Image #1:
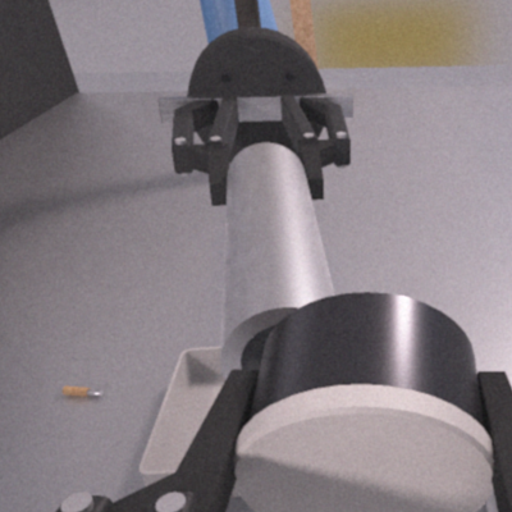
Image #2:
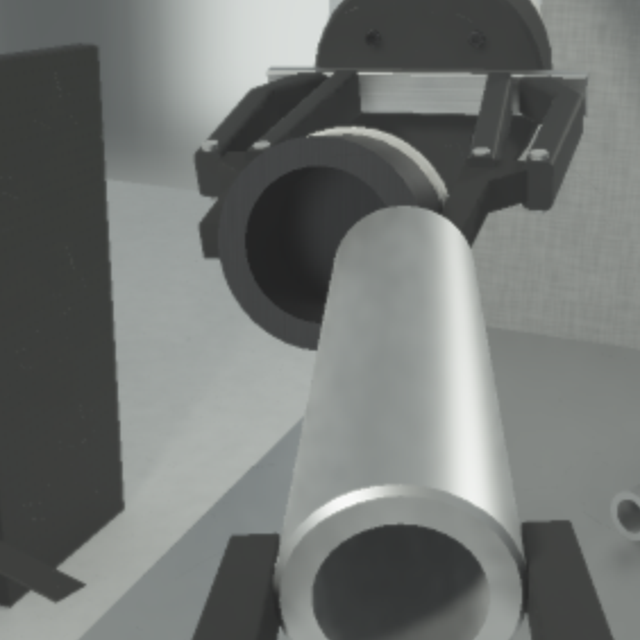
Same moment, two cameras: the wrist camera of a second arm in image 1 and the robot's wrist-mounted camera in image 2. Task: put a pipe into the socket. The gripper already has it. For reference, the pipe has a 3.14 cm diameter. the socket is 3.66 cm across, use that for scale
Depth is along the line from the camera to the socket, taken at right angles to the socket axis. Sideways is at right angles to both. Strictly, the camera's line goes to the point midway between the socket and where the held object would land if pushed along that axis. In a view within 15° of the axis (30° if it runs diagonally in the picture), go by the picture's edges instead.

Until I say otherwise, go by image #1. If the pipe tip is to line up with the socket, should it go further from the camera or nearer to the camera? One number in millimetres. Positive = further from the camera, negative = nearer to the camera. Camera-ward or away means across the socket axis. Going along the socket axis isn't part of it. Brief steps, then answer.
Image #1: tip at (285,359), socket at (369,366)
Image #2: tip at (404,273), socket at (320,245)
Let g be the gap along the axis, d the offset away from image #1's camera, and s the offset to the right in image #1
s ≈ -20.4 mm
In image #1 it looks 1.2 mm out along the axis: 0.79 g - 0.61 d - 0.05 s = 1.2
In image #2 it looks 12.7 mm across the axis (down is positive): 0.96 d - 0.28 s = 12.7
Solving: g = 5.8 mm, d = 7.3 mm
Answer: -7.3

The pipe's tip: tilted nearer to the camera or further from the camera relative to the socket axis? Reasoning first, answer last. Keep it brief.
Tip at (285,359)
50 mm back along its center line: (275,259)
If it were straight, that would be at (307,232)
The difference has a component of 26.1 px further from the camera
At about 2.38 px/mm, that's 26.1 / 2.38 = 11.0 mm
Its tail end leans asin(11.0 / 50) = 13° that way, so its tip points nearer to the camera
Answer: Nearer

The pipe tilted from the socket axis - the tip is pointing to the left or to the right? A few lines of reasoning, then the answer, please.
Tip at (285,359)
50 mm back along its center line: (275,259)
If it were straight, that would be at (307,232)
The difference has a component of 30.3 px to the left
At about 3.21 px/mm, that's 30.3 / 3.21 = 9.4 mm
Its tail end leans asin(9.4 / 50) = 11° that way, so its tip points to the right
Answer: Right
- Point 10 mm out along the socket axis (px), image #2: (306,251)
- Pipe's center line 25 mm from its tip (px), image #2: (403,316)
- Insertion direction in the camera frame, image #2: [0.20, -0.19, 0.96]
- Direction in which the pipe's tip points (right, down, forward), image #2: [-0.01, -0.39, 0.92]
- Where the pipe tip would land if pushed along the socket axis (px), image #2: (409,270)
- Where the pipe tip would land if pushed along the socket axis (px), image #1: (282,378)
